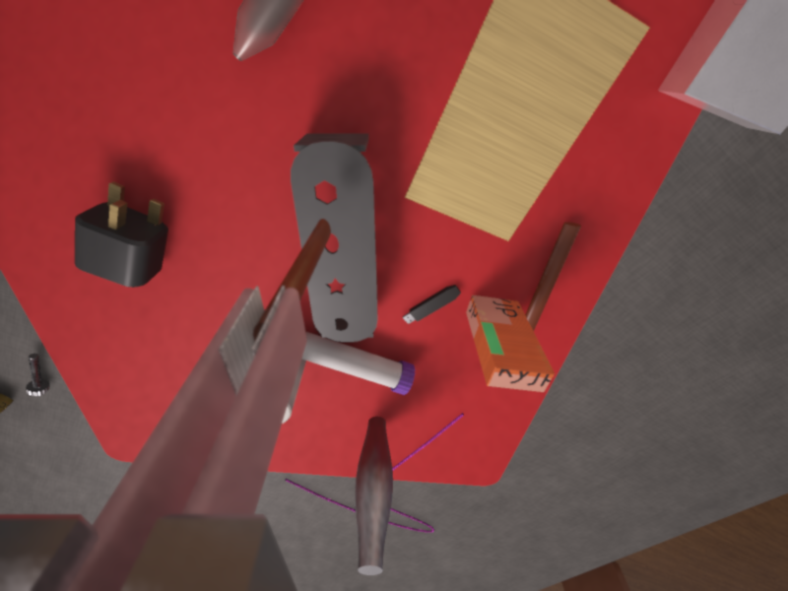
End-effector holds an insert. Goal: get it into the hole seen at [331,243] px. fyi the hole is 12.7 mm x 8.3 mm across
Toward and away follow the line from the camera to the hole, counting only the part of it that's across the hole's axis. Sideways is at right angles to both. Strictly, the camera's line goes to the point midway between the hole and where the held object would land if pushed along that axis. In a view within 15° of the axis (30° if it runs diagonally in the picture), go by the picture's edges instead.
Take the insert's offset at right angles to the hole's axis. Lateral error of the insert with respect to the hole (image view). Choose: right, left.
Left
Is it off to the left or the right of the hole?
left
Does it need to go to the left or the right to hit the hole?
right
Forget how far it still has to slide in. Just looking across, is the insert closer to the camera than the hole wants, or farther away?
closer
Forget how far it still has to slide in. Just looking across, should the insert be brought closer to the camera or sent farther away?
farther away
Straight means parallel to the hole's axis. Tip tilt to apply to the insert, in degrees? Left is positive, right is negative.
+2°
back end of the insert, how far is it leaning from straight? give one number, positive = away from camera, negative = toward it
-3°
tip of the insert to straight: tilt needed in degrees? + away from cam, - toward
-3°
